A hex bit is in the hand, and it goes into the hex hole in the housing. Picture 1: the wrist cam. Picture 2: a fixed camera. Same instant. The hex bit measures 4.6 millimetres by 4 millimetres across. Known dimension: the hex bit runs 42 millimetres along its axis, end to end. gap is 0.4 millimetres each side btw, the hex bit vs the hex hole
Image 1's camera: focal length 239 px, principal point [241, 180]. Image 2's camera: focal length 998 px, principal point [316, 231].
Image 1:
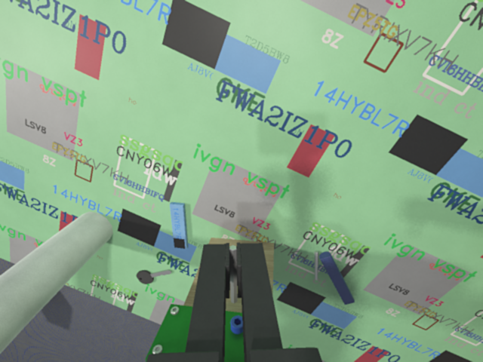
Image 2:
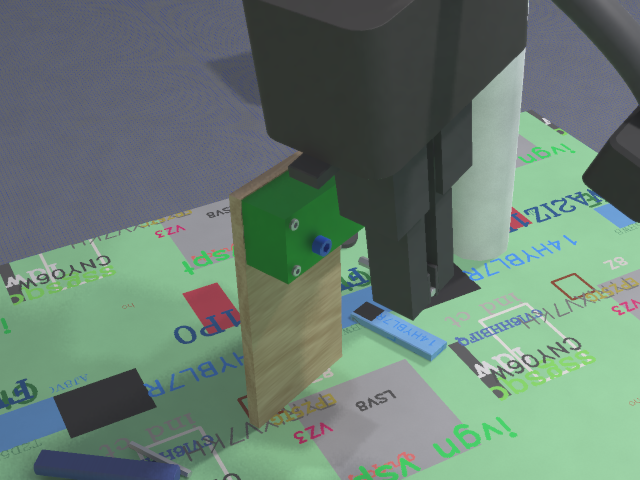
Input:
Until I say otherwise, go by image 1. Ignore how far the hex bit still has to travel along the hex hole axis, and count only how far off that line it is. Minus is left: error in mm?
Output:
-2.1 mm
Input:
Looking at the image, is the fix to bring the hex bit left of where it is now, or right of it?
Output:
The fix is to bring it right.
